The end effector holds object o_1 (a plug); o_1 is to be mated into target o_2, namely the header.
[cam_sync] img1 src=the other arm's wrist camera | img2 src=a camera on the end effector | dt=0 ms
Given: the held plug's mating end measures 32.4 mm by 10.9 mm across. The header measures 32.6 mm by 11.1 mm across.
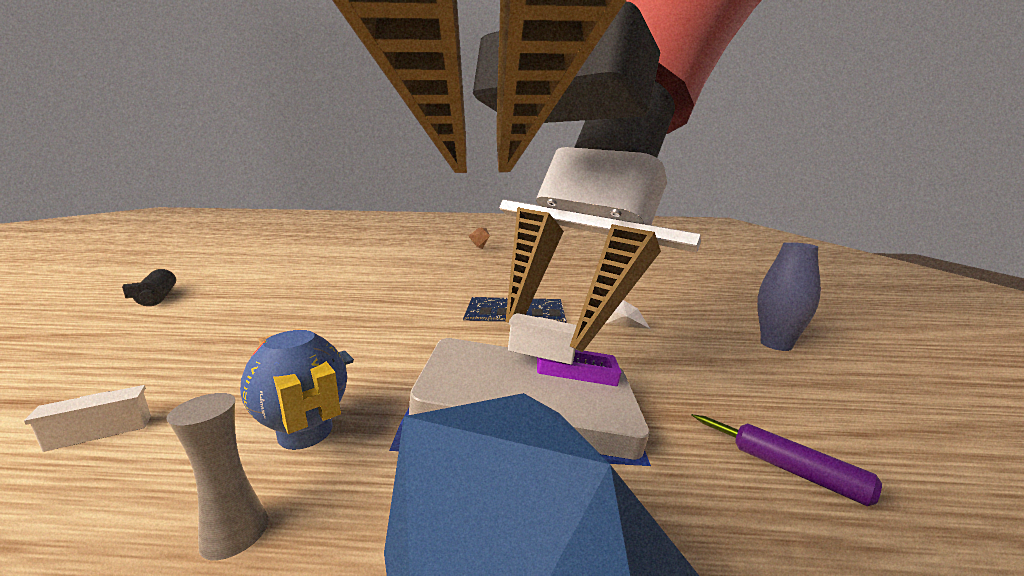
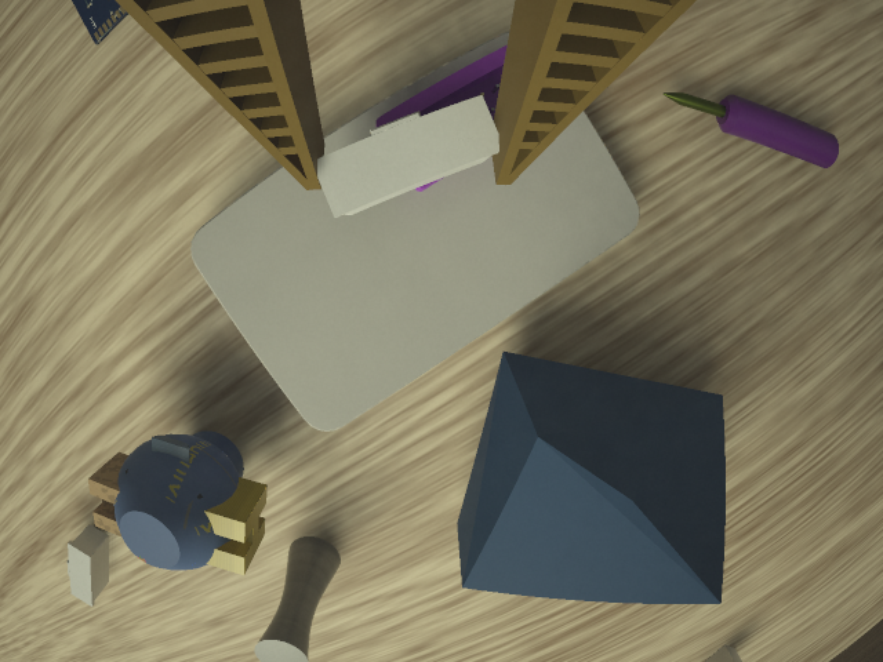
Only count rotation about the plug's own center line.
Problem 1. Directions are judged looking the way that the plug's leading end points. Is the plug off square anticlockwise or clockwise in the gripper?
Anticlockwise

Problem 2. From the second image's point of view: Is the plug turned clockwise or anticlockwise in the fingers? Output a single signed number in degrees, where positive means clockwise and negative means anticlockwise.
-21

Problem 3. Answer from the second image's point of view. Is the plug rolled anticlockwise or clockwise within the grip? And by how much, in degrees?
21° anticlockwise

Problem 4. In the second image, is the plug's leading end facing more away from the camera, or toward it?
Away

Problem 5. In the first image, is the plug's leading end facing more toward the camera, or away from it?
Away
